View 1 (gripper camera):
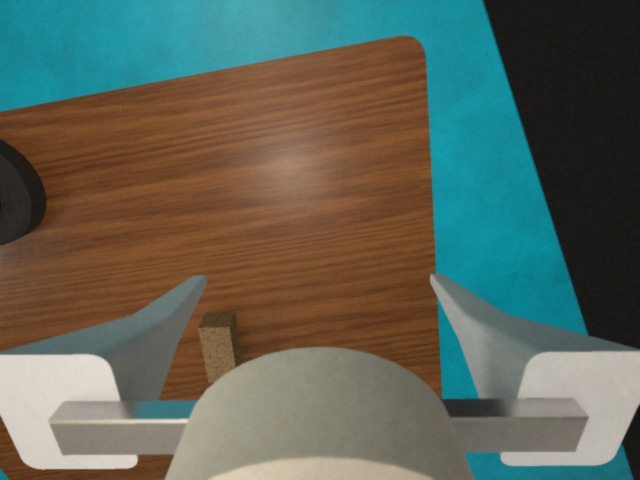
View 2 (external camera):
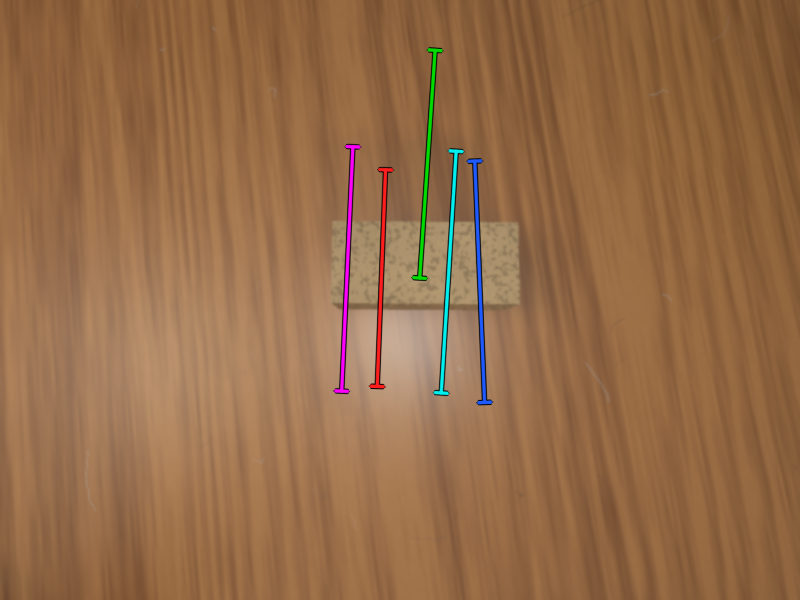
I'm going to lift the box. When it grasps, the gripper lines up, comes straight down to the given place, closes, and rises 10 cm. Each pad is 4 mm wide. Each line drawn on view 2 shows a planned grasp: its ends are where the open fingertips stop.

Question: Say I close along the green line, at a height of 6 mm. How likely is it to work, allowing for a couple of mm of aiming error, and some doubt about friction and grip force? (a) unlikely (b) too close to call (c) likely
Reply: a

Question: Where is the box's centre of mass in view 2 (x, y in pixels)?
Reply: (423, 268)
